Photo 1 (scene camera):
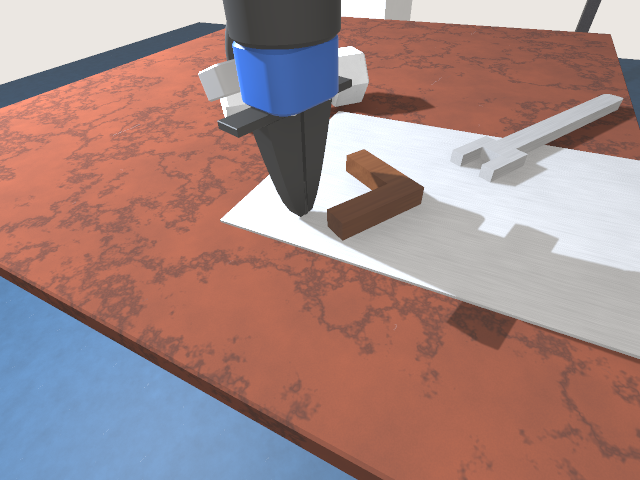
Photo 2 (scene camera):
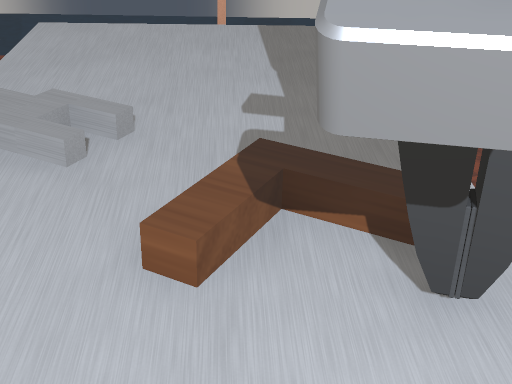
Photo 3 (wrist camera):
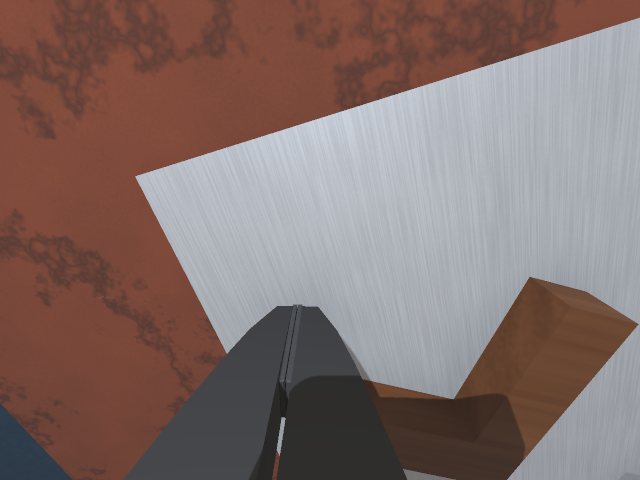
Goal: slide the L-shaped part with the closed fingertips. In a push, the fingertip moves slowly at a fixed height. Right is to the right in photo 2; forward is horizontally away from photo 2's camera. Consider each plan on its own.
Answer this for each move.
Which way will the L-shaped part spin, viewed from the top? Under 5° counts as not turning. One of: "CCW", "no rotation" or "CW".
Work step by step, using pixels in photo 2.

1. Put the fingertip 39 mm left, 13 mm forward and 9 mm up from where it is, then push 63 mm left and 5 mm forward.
Center of mass: (292, 200)
Path: (333, 241) to (151, 229)
Looking along the push, its line passes 36 mm left of the center of mass.
Pushing on the left turns it clockwise.
Answer: CW

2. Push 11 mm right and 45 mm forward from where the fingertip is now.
Center of mass: (292, 200)
Path: (453, 286) to (450, 220)
Looking along the push, its line passes 61 mm right of the center of mass.
Pushing on the right turns it counterclockwise.
Answer: CCW

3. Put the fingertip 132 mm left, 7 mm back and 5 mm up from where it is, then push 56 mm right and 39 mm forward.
Center of mass: (292, 200)
Path: (45, 277) to (229, 219)
Looking along the push, its line passes 1 mm right of the center of mass.
That leaves almost no lever to turn it.
Answer: no rotation
